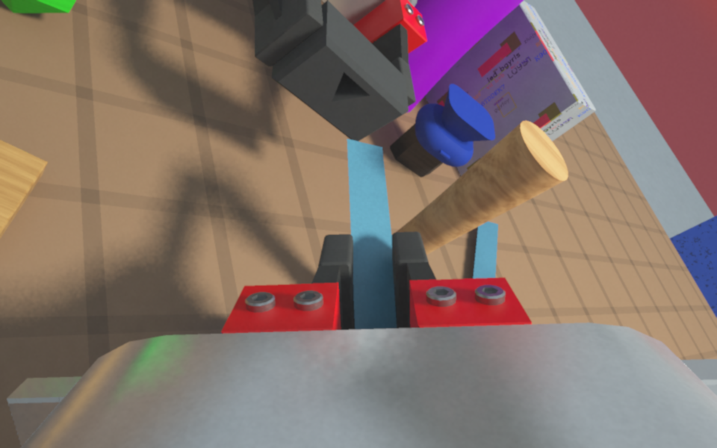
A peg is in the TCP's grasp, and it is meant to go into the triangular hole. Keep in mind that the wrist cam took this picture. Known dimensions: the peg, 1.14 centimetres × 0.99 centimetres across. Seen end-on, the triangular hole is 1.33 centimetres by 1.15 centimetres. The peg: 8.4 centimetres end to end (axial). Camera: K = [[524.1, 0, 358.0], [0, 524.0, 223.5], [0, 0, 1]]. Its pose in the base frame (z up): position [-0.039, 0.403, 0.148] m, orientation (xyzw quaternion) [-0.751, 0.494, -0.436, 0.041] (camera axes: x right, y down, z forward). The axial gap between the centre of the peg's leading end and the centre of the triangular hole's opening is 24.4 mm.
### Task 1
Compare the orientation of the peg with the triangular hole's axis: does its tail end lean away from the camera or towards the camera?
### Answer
towards
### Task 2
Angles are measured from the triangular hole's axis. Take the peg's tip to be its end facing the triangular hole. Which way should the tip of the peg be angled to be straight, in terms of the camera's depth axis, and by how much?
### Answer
Toward the camera, 7°
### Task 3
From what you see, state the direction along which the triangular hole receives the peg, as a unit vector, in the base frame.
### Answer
[0.97, 0.23, 0.06]
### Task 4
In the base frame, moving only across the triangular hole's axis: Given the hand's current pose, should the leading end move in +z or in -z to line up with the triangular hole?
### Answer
-z
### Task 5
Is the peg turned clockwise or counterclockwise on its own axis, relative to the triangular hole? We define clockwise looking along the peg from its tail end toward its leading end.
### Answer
counterclockwise
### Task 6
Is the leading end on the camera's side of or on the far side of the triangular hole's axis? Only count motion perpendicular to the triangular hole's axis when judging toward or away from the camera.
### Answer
far side
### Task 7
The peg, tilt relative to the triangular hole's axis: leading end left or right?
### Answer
left
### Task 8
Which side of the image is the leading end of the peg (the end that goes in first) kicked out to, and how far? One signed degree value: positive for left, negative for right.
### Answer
2°
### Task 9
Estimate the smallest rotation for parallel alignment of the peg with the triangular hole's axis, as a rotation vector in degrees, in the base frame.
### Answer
[1, -6, 3]
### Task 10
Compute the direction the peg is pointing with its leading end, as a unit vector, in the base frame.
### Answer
[0.98, 0.18, -0.05]
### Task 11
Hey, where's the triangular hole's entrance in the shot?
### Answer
[348, 90]
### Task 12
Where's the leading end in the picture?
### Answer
[361, 149]
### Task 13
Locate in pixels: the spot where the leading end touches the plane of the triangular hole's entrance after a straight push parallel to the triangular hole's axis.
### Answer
[360, 94]
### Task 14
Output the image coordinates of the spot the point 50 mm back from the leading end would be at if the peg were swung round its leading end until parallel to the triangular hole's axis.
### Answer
[364, 296]
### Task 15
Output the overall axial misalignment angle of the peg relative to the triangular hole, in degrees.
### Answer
7°
